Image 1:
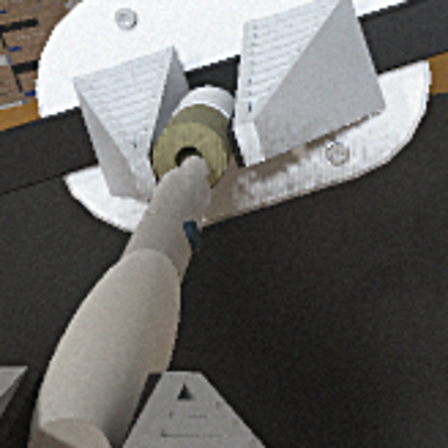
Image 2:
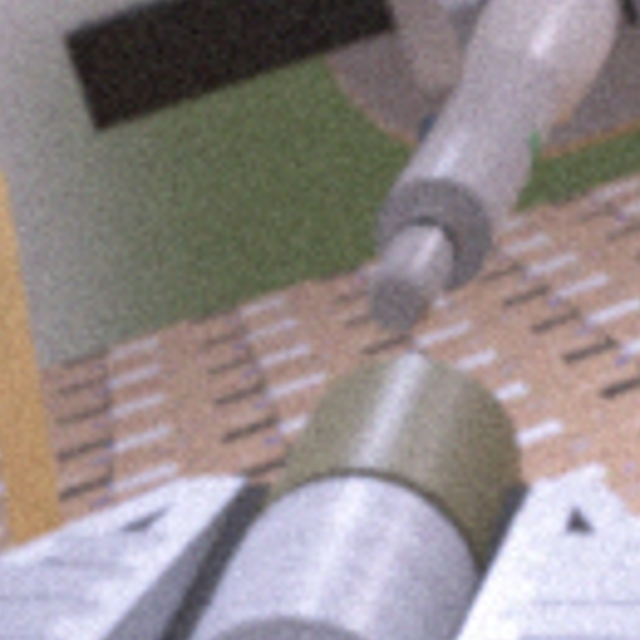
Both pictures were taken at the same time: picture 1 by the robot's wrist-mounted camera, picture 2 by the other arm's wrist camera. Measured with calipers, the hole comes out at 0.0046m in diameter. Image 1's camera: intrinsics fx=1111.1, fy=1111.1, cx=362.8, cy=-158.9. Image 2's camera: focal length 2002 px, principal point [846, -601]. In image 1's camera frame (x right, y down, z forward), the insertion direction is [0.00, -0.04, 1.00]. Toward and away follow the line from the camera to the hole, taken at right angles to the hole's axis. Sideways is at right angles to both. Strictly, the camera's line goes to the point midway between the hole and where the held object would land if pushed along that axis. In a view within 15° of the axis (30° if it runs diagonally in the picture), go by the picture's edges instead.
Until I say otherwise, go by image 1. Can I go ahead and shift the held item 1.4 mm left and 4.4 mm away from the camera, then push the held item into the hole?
Yes. It's already straight, so go ahead.

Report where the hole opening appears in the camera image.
[189, 159]

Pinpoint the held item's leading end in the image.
[195, 167]

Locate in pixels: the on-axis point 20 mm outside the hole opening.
[167, 204]

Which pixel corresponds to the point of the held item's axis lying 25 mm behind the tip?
[165, 236]

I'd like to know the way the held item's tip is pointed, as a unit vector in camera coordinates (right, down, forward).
[0.01, -0.07, 1.00]

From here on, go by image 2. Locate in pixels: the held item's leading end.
[395, 305]

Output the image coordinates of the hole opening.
[411, 462]

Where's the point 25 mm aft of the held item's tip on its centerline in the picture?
[478, 154]

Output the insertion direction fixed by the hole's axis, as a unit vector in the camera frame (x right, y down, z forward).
[-0.01, 0.02, -1.00]

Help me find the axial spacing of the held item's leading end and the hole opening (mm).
13.6

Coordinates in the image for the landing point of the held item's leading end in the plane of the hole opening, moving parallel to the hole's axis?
[337, 423]

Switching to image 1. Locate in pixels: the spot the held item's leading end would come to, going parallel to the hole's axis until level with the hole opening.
[208, 139]

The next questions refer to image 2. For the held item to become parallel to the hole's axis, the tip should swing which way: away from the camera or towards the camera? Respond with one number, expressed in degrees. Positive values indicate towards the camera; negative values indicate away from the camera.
-1
